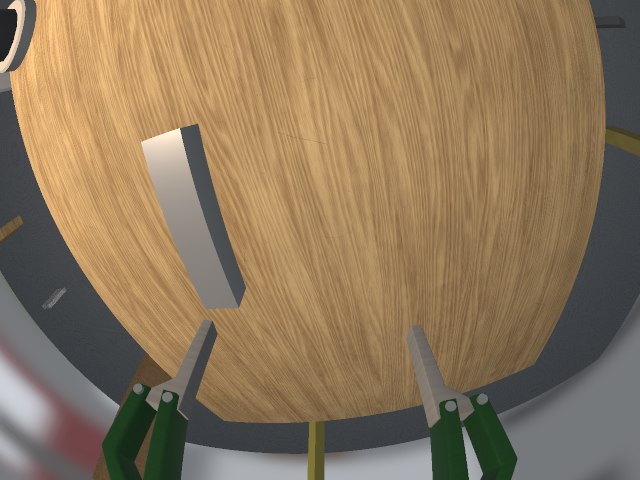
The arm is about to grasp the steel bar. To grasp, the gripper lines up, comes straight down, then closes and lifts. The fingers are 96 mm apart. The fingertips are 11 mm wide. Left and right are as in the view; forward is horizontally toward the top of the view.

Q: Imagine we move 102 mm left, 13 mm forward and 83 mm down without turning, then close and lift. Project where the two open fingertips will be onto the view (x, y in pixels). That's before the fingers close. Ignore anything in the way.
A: (140, 229) and (241, 230)

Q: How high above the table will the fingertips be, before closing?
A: 10 mm

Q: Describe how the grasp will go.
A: It's held firmly, and lifts cleanly.

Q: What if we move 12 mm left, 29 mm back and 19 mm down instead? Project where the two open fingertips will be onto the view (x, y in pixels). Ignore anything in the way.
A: (219, 334) and (372, 340)

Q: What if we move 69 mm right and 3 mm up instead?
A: (354, 337) and (514, 322)
